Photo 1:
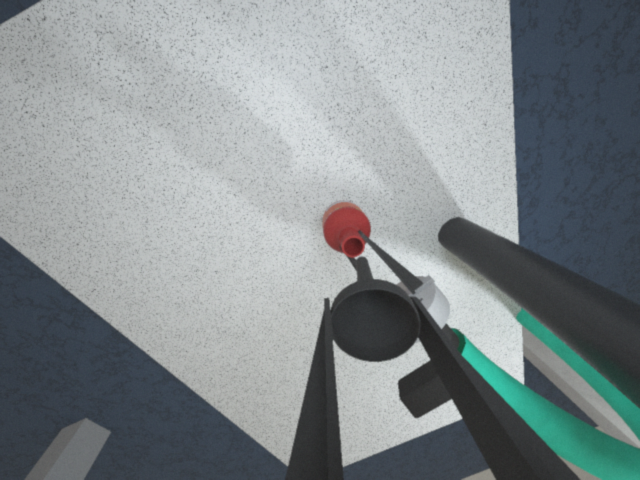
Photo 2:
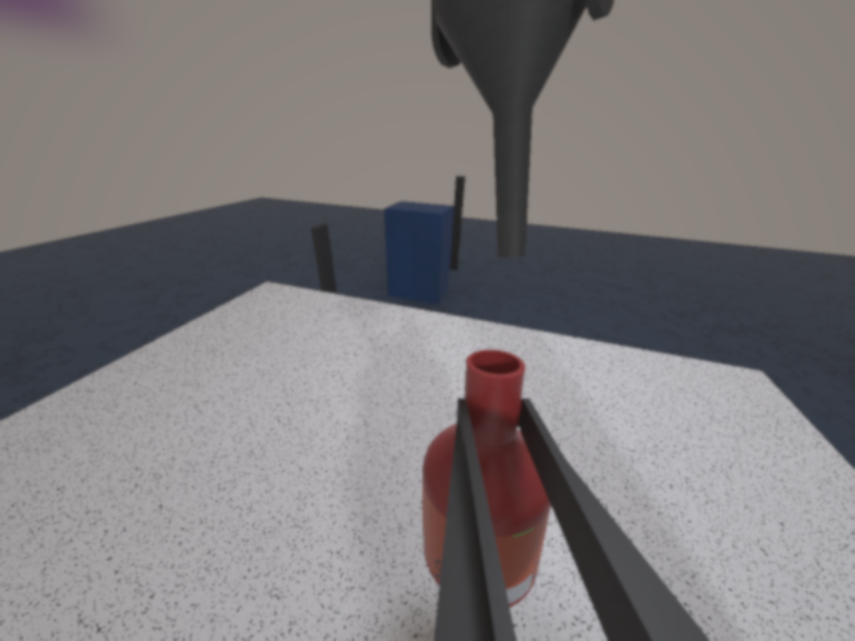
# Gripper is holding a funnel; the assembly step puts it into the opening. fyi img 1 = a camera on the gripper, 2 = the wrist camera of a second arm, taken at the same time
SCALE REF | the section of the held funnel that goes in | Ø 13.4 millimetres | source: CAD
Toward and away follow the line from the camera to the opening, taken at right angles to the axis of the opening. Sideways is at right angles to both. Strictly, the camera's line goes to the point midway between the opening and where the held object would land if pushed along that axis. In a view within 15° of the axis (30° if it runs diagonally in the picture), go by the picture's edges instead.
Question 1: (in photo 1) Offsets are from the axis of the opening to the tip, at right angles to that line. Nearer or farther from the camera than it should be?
nearer
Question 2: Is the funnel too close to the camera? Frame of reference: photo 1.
Yes.
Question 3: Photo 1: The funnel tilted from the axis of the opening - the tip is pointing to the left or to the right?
right
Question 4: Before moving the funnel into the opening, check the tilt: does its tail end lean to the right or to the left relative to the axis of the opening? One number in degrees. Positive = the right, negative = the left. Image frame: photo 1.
-5
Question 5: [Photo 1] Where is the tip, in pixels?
[362, 261]
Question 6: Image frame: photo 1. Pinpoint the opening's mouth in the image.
[353, 246]
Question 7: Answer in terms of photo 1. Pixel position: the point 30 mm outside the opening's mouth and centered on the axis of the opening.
[357, 257]
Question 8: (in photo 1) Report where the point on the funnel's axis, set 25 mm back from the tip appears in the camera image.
[364, 274]
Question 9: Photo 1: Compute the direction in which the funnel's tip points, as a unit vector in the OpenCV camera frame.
[0.10, -0.32, 0.94]
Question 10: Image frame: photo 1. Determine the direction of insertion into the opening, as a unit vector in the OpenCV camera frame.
[0.00, -0.32, 0.95]
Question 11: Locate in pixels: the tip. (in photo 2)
[511, 255]
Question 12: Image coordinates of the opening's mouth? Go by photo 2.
[495, 361]
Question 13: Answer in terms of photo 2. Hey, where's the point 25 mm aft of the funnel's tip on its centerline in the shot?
[511, 186]
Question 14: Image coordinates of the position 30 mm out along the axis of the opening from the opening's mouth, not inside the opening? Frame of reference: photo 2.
[501, 296]
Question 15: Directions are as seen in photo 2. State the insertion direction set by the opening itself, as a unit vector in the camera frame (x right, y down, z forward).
[0.00, 0.93, 0.36]
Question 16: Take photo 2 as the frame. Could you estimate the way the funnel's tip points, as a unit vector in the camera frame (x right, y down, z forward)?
[0.07, 0.95, 0.30]
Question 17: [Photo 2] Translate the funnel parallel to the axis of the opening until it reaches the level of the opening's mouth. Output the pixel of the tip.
[501, 360]
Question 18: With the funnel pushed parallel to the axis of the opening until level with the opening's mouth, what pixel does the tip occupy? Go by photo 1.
[354, 244]
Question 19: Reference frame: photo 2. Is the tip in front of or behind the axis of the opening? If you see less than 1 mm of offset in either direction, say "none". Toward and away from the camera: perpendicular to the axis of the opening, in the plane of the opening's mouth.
behind
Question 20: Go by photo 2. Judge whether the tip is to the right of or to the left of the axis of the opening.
right
